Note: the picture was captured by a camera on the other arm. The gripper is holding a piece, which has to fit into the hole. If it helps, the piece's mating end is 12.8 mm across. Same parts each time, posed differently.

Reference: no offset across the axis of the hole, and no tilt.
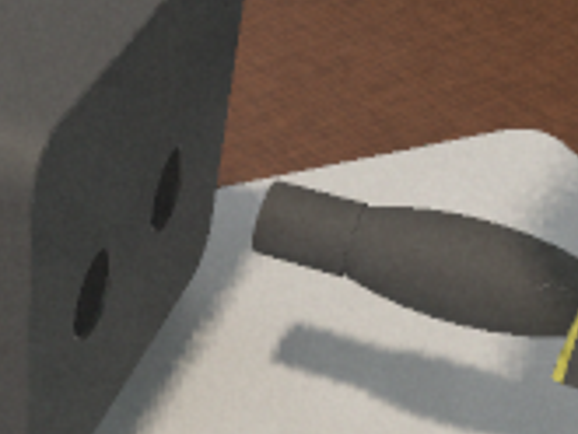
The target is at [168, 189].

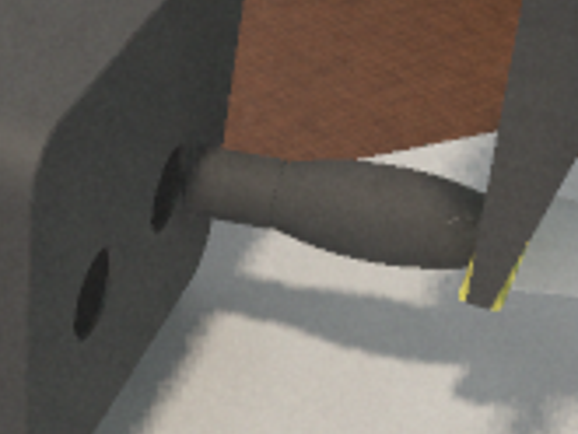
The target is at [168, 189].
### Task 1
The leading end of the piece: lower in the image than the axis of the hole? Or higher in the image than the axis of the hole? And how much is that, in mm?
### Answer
Higher, 2.9 mm
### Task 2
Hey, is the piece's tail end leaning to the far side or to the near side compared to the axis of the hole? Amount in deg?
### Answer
Far side, 4°
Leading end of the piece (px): [193, 179]

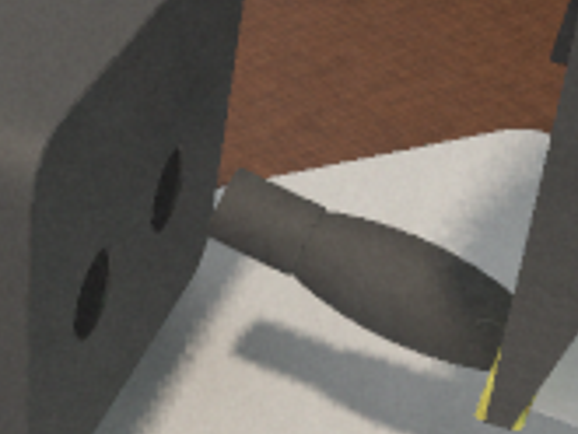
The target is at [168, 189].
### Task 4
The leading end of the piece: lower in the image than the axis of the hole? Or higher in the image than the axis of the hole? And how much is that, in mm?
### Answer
Higher, 0.5 mm
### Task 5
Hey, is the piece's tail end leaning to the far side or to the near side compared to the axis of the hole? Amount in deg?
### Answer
Far side, 6°
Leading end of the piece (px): [222, 201]

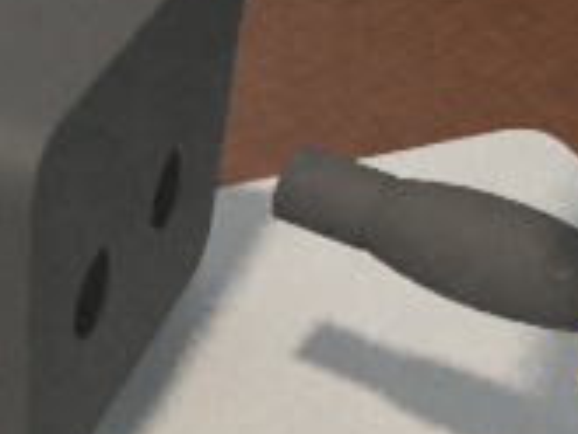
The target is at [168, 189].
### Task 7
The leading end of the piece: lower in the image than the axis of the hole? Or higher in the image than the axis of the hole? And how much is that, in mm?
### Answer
Higher, 6.6 mm
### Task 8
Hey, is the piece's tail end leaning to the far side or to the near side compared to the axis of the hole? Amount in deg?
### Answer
Near side, 7°
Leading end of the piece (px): [288, 181]

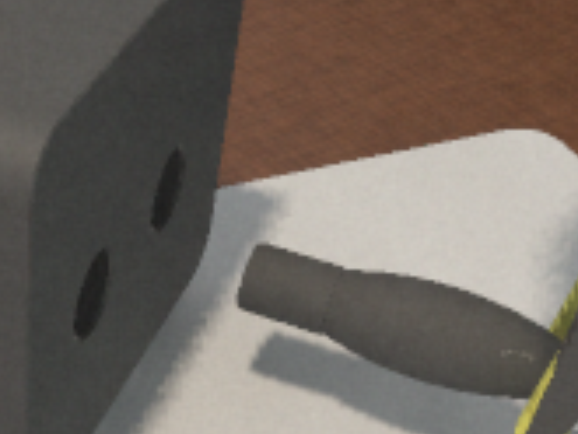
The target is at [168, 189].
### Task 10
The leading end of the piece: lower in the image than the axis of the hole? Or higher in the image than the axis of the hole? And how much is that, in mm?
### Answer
Lower, 10.6 mm
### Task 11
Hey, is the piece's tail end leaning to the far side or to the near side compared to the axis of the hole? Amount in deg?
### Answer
Far side, 1°
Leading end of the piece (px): [248, 275]

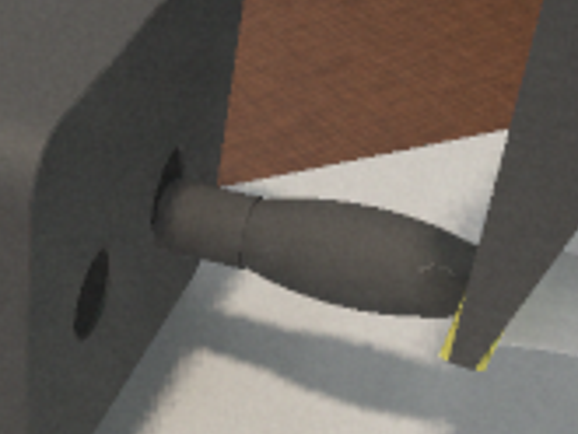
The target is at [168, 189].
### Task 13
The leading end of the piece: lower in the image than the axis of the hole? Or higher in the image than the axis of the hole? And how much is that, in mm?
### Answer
Lower, 4.1 mm
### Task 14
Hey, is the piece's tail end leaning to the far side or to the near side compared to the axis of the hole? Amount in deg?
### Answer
Near side, 3°
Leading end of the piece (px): [166, 214]

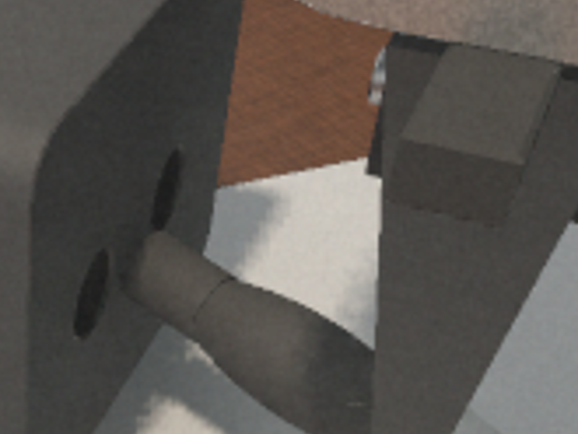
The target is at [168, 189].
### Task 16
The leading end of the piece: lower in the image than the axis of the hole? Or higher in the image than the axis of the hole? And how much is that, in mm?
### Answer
Lower, 13.2 mm
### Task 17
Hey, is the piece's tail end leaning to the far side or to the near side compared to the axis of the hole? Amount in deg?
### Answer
Near side, 13°
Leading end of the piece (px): [144, 263]

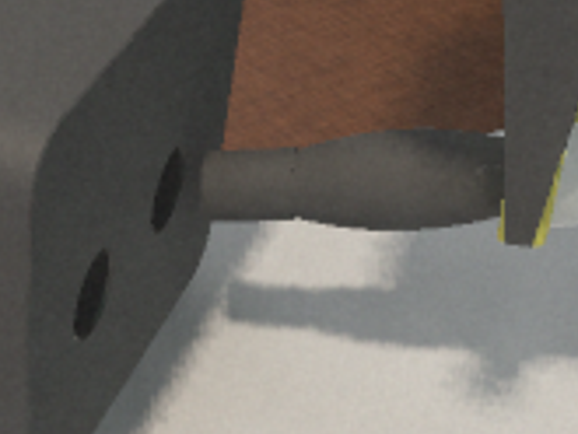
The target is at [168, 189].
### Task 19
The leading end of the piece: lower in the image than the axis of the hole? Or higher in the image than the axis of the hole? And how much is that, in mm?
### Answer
Higher, 2.2 mm
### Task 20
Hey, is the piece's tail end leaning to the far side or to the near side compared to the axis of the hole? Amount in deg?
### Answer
Far side, 4°
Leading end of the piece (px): [206, 187]
